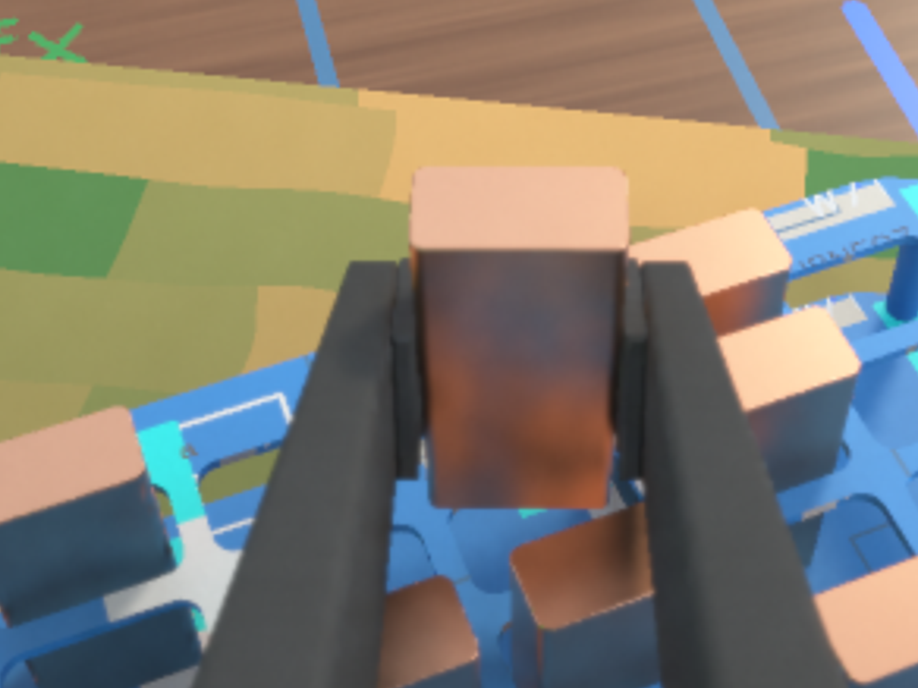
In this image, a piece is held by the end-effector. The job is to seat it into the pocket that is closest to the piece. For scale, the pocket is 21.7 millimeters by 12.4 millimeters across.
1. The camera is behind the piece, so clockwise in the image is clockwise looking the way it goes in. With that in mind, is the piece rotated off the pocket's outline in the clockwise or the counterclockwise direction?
It's rotated off in the clockwise direction.

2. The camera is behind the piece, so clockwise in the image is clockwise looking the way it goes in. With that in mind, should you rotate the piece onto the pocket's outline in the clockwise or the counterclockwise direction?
Rotate it in the counterclockwise direction.

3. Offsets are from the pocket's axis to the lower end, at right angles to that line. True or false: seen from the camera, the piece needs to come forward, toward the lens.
False

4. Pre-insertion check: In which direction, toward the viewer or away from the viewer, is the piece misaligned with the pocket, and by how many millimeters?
Toward the viewer, 1.7 mm

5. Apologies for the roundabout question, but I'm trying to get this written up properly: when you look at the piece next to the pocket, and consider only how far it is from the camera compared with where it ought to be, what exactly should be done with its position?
Move it farther from the camera

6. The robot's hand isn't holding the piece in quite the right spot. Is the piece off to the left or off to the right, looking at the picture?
It's off to the left.

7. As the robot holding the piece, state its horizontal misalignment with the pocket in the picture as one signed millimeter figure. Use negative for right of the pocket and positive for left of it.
+3.5 mm
